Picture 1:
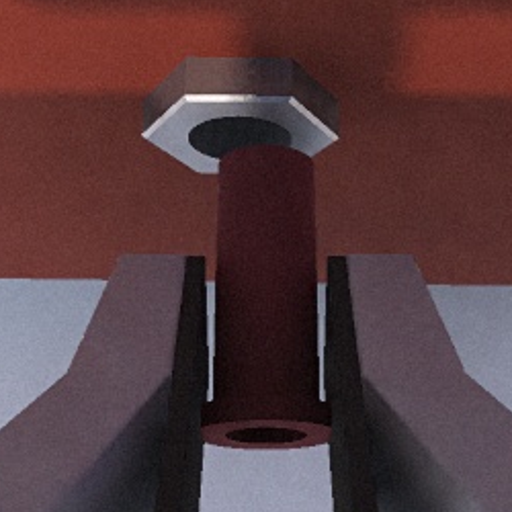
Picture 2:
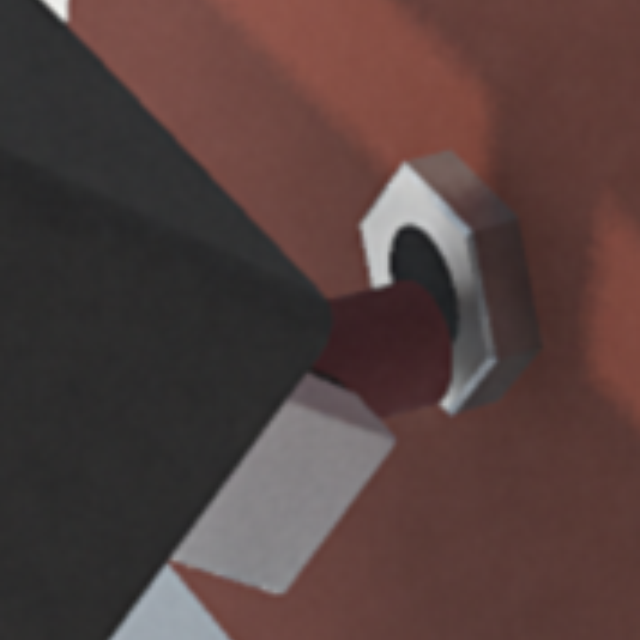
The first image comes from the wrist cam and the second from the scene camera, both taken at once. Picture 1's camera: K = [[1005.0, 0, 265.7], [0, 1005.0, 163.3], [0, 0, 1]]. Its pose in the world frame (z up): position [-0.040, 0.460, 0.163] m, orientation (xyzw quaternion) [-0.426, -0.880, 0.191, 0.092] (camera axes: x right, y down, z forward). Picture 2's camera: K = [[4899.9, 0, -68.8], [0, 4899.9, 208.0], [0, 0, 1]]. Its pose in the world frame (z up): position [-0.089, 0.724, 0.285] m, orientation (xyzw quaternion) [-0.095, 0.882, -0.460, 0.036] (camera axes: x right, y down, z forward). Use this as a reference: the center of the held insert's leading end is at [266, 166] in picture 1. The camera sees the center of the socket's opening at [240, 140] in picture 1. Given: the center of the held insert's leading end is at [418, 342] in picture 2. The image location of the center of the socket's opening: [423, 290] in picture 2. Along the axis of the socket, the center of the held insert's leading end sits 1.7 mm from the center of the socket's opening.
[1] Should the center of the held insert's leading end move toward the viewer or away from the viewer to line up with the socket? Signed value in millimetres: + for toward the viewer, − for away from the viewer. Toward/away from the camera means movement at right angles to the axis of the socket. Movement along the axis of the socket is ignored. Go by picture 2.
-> -0.2

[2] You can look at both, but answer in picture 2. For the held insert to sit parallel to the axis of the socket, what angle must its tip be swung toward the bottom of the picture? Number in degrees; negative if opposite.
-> -0.9

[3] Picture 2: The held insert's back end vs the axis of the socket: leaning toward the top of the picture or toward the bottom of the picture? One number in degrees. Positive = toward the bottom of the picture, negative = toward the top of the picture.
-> -0.9
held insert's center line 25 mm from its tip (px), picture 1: [266, 426]
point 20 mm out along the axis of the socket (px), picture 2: [182, 357]
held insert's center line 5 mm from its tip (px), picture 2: [360, 358]
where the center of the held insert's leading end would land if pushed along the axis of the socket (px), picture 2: [438, 337]
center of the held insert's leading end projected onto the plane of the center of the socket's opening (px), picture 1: [266, 151]
